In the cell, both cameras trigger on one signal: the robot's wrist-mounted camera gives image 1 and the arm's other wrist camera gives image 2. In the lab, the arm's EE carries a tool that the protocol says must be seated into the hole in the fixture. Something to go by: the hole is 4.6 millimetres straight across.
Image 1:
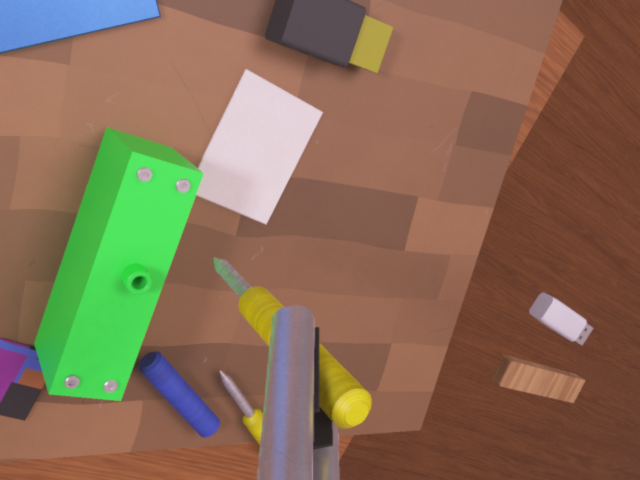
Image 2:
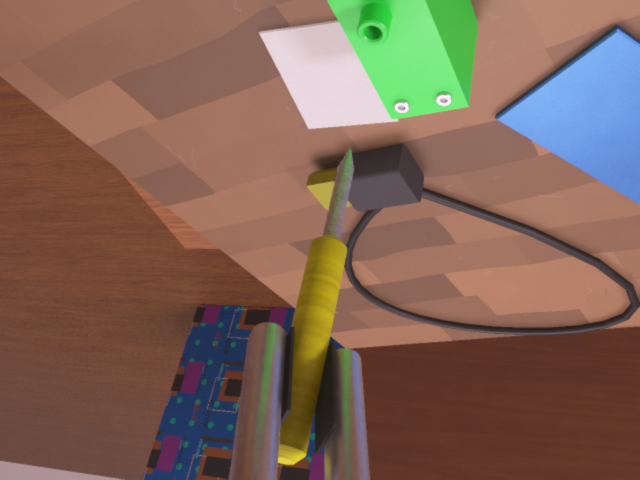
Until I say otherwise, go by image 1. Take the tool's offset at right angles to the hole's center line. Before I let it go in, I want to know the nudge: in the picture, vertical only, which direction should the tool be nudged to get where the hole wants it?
Down
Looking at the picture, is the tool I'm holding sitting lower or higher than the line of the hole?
higher
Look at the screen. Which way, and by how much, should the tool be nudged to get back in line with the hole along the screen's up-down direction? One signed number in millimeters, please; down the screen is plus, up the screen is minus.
+12.8 mm
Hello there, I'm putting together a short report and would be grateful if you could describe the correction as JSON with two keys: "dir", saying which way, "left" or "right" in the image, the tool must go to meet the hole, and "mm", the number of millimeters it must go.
{"dir": "left", "mm": 17.8}
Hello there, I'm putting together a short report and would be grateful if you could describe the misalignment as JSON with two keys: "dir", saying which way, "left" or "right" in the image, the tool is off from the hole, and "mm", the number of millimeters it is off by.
{"dir": "right", "mm": 17.8}
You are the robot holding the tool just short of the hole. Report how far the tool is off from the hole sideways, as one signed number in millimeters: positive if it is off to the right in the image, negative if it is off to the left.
+17.8 mm
